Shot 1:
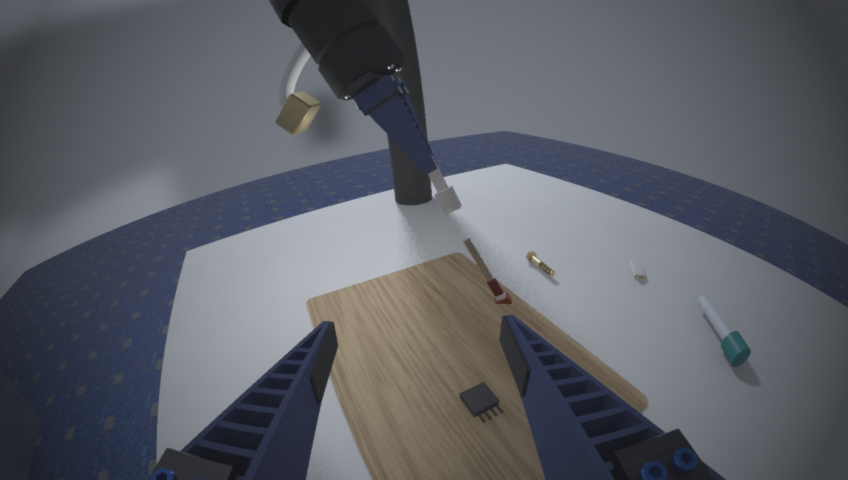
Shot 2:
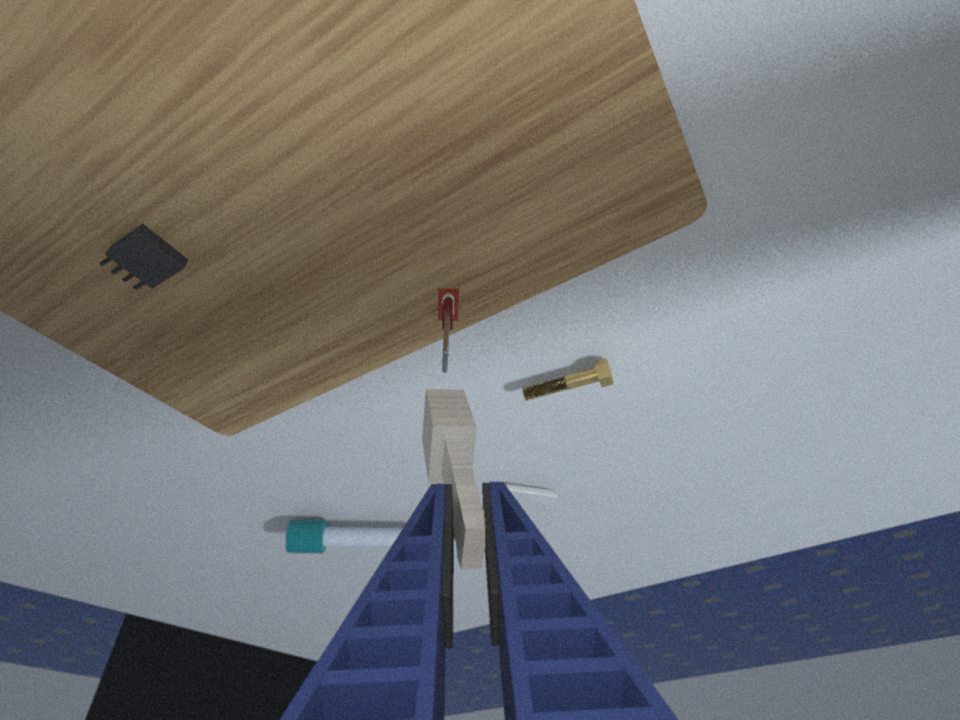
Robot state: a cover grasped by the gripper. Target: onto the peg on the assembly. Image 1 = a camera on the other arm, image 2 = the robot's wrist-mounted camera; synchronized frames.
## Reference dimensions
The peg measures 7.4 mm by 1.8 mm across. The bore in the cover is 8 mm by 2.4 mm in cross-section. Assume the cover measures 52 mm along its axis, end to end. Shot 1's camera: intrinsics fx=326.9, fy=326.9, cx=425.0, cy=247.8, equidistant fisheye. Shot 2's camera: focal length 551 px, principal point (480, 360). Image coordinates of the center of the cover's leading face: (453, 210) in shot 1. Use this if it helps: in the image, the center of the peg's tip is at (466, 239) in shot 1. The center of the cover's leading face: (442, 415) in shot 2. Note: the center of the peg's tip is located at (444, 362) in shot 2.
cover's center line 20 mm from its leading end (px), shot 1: (443, 190)
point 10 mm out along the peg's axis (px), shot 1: (460, 230)
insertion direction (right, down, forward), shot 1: [0.53, 0.77, 0.34]
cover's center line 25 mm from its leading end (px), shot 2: (455, 467)
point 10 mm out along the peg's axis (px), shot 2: (444, 374)
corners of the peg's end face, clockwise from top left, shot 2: (443, 353), (446, 353), (446, 372), (443, 372)
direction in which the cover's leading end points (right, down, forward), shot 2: [-0.17, -0.39, 0.90]
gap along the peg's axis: 30 mm
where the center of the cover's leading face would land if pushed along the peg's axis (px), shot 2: (445, 374)
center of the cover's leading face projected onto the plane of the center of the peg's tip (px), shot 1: (469, 237)
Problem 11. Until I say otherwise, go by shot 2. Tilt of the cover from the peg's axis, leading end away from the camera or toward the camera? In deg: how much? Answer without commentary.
3° toward
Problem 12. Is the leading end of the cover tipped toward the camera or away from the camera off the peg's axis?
toward
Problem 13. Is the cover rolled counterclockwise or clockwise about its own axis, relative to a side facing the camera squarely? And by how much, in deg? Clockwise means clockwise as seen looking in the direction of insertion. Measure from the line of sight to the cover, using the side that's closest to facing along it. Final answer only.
16° clockwise
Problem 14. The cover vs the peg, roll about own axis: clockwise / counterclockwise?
clockwise
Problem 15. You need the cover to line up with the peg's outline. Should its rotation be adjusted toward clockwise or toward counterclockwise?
It should be adjusted toward counterclockwise.
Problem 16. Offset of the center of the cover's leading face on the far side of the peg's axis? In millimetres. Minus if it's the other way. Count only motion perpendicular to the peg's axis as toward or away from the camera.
4
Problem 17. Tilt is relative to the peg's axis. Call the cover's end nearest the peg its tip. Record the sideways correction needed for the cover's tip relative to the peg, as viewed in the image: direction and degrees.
Right, 8°
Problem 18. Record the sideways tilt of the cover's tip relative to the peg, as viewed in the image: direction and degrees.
Left, 8°
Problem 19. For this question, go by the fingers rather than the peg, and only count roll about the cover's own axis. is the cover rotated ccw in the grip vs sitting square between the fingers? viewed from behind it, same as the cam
no
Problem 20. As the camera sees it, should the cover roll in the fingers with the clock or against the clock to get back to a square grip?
against the clock
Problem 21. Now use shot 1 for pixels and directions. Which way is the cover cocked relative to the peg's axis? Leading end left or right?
left
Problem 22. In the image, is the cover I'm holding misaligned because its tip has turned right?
No
